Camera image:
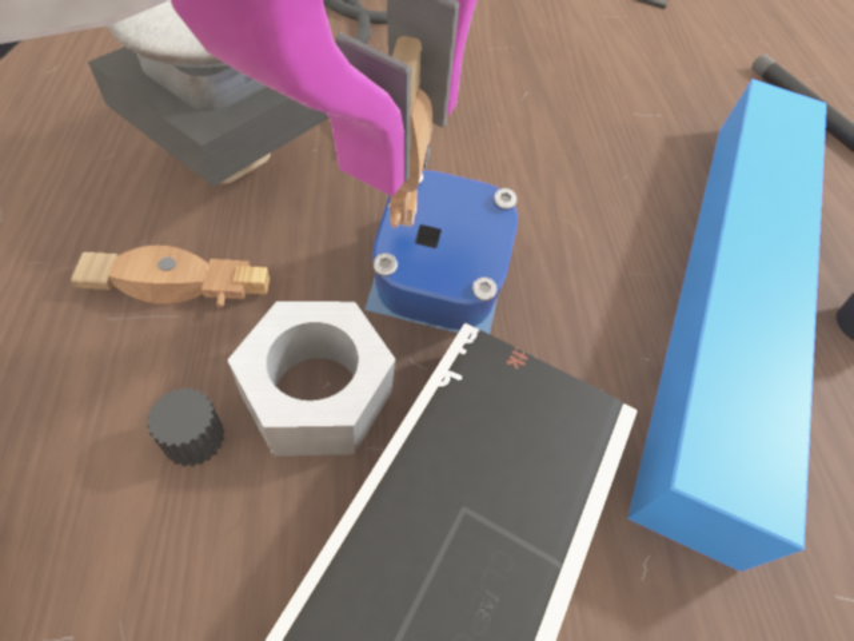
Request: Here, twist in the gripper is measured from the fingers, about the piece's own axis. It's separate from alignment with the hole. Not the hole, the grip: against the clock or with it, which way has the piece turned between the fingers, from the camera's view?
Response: against
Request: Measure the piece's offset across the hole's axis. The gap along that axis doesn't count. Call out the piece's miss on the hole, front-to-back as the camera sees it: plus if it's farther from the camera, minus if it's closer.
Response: +1.7 mm
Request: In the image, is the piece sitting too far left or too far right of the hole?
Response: Left
